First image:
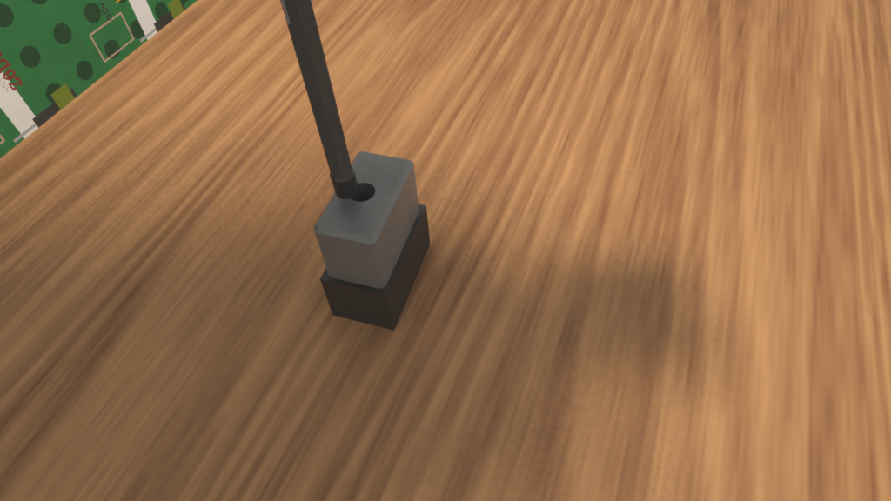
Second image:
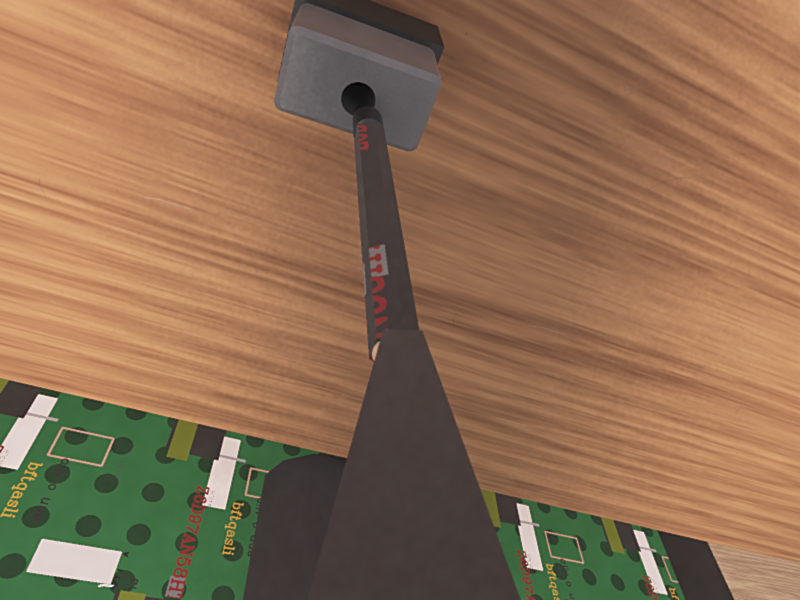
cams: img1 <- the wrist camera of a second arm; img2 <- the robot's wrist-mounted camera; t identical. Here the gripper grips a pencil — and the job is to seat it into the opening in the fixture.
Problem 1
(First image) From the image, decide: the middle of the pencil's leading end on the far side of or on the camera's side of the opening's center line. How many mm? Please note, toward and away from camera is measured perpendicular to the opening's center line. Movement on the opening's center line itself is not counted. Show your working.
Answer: The first image: leading end at (347, 192), opening at (361, 192)
The second image: leading end at (367, 119), opening at (358, 99)
Let g be the gap along the axis, d the offset away from the first image's camera, and s the offset to the right in the first image
s ≈ -5.1 mm
In the first image it looks 1.0 mm out along the axis: 0.72 g + 0.7 d + 0.01 s = 1.0
In the second image it looks 2.9 mm across the axis (right is positive): -0.95 d - 0.32 s = 2.9
Solving: g = 2.8 mm, d = -1.3 mm
=> Camera's side, 1.3 mm
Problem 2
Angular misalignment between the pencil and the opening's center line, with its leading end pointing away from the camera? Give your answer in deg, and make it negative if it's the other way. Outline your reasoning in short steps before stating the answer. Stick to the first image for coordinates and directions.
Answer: If it were straight, the pencil would be seen about 46° from end-on
It's seen about 43° from end-on
Its back end leans 46 - 43 = 3° towards the camera, so its leading end points away from the camera
=> +3
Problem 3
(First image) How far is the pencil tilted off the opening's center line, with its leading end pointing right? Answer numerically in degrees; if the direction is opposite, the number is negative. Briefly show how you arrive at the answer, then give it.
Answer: Leading end at (347, 192)
50 mm back along its center line: (316, 75)
If it were straight, that would be at (317, 69)
The difference has a component of 2.3 px left
At about 3.53 px/mm, that's 2.3 / 3.53 = 0.7 mm
Its back end leans asin(0.7 / 50) = 1° that way, so its leading end points right
=> +1
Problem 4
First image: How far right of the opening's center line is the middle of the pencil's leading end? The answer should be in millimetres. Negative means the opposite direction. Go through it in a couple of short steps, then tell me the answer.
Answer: Leading end at (347, 192), opening at (361, 192)
Gap along the axis ≈ 2.8 mm
Pushed straight in, it lands at (348, 197)
Its miss has a component of 14.3 px left
Scale that way ≈ 2.8 px/mm
Offset = 14.3 / 2.8 = 5.1 mm
=> -5.1
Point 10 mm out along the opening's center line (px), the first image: (357, 171)
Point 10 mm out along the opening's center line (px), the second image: (357, 113)
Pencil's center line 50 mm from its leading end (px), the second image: (378, 210)
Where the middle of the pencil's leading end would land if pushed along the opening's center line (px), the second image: (367, 116)
